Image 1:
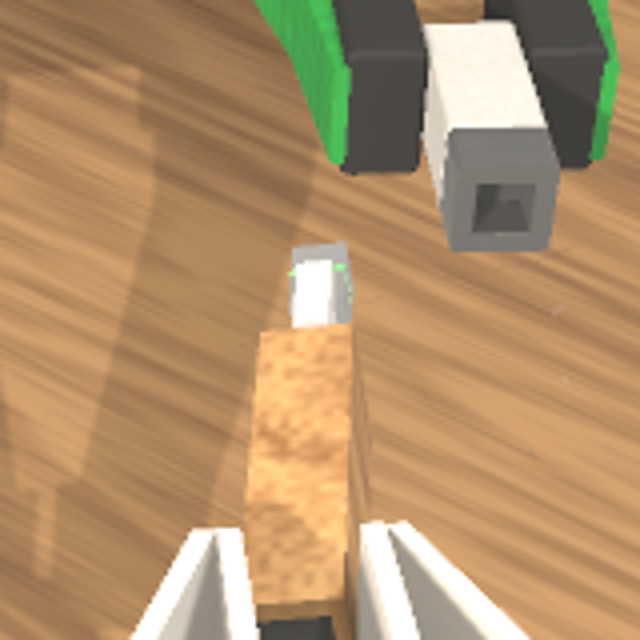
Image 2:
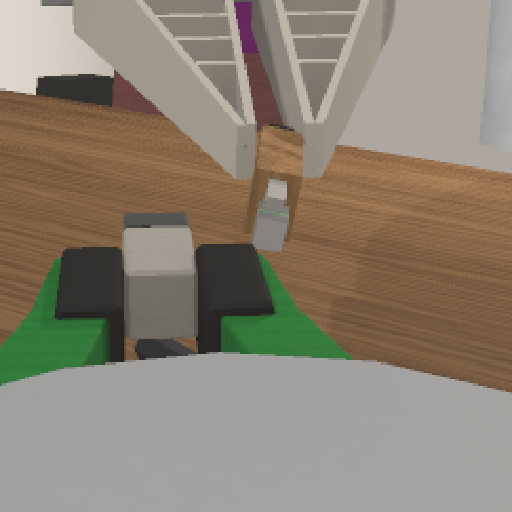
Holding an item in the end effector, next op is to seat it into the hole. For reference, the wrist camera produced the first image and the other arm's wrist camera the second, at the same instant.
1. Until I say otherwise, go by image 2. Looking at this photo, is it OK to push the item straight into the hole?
Not yet. Swing the item's back end 7° left, pivoting on its tip. Twist it 11° clockwise, as seen from its back end. Shift the item 15.6 mm left and 4.1 mm closer to the camera. Then push it straight in.
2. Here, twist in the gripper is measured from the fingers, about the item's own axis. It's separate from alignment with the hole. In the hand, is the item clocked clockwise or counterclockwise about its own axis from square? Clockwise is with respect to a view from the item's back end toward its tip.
Counterclockwise
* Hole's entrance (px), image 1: [504, 209]
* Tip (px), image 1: [323, 265]
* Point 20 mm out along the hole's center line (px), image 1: [546, 356]
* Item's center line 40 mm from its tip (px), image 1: [304, 612]
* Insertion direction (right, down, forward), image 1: [-0.09, -0.69, 0.71]
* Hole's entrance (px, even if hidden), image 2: [156, 243]
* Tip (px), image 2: [269, 234]
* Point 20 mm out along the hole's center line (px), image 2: [152, 202]
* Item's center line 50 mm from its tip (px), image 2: [277, 150]
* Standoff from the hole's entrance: 6.0 mm
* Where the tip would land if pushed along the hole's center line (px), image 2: [274, 247]
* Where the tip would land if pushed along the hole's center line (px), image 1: [316, 223]
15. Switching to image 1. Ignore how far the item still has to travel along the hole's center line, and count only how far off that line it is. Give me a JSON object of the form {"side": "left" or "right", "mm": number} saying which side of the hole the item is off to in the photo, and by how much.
{"side": "left", "mm": 15.8}
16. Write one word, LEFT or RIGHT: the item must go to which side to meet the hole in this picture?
RIGHT
